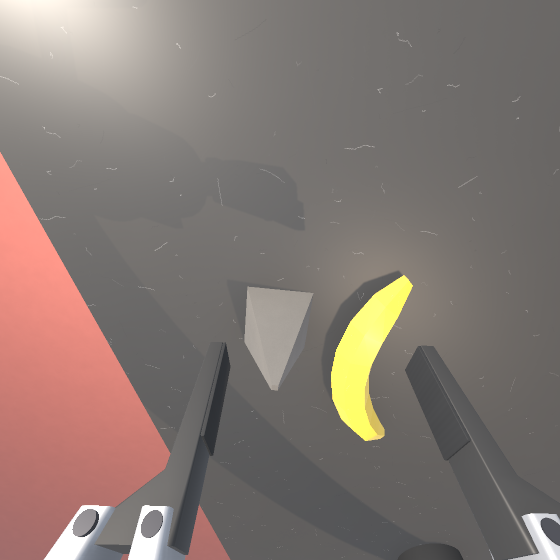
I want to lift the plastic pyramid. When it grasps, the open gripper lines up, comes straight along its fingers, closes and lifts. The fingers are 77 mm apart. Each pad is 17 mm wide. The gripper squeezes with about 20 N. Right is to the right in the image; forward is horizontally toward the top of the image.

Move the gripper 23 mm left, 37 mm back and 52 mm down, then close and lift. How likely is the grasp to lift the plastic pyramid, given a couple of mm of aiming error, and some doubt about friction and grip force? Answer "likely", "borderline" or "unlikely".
likely

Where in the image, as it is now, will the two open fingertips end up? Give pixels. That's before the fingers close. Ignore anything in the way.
[215, 347] and [328, 349]

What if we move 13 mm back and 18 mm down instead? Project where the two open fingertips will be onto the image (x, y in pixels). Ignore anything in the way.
[237, 351] and [388, 354]

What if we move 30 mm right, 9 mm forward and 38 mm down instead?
[295, 296] and [435, 298]

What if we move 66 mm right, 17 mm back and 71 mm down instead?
[343, 309] and [451, 311]

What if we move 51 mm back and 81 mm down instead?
[253, 339] and [349, 341]
